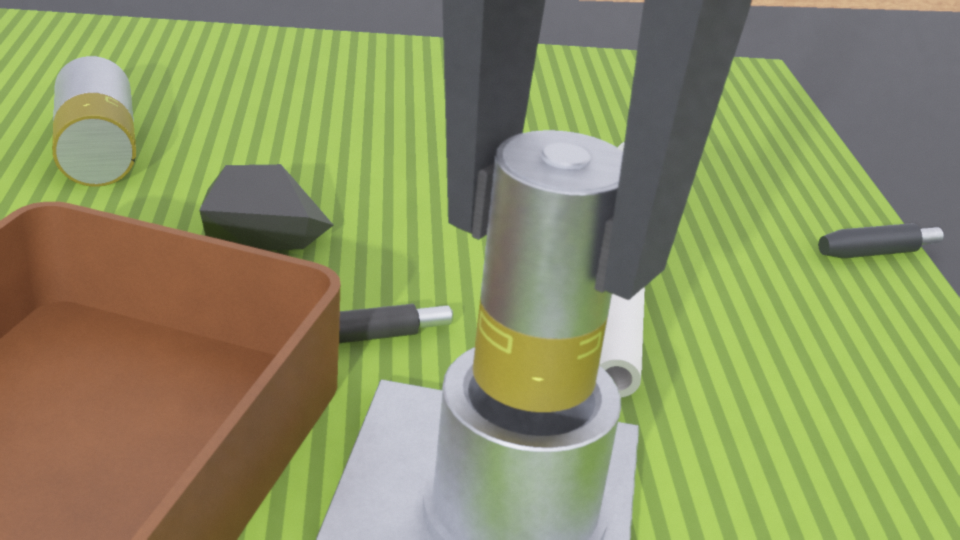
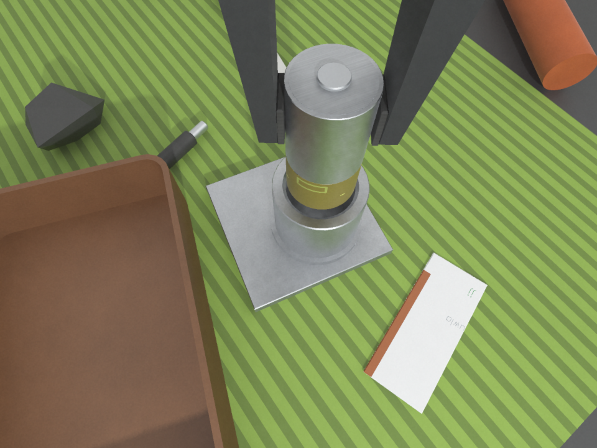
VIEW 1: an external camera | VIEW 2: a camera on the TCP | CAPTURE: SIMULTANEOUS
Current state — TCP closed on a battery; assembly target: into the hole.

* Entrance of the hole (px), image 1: (532, 390)
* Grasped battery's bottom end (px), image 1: (534, 373)
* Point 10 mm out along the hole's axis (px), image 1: (538, 351)
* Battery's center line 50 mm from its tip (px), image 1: (565, 159)
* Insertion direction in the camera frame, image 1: [-0.09, 0.85, 0.52]
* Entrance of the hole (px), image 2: (320, 184)
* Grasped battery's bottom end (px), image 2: (321, 178)
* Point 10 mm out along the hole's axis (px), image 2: (322, 170)
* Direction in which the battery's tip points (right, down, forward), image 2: [-0.01, 0.42, 0.91]
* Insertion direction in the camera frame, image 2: [-0.01, 0.42, 0.91]
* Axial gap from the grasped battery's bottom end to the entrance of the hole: 4 mm
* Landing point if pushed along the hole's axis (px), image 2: (320, 184)
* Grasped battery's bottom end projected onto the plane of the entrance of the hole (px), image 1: (531, 389)
